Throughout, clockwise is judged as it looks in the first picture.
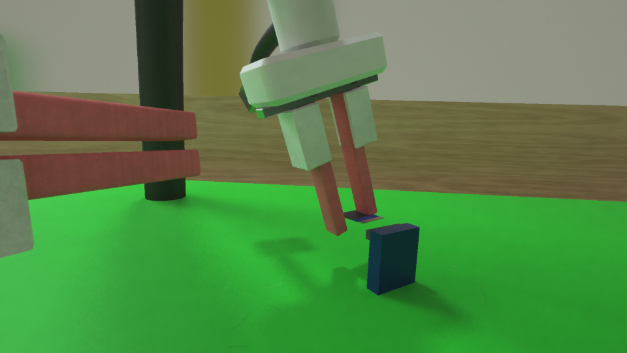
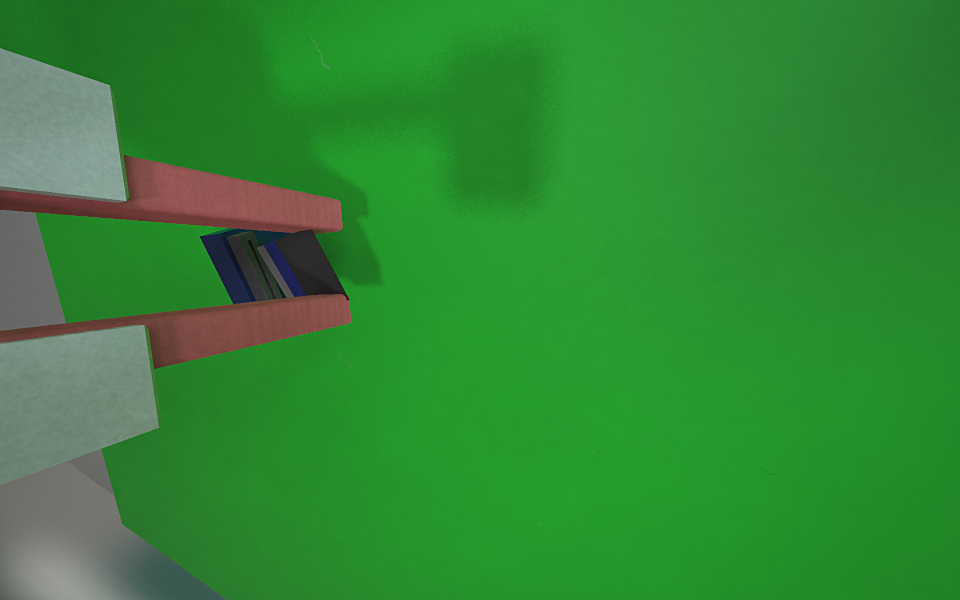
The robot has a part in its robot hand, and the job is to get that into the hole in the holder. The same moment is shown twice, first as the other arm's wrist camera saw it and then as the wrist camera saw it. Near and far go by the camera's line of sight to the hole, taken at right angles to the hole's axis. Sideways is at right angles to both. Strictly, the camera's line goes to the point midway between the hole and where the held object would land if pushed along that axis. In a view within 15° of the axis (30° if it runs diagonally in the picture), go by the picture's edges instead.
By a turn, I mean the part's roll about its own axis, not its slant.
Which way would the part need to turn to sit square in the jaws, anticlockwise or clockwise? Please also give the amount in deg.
21 degrees anticlockwise
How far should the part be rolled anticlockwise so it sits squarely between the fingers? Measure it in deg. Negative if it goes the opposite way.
21
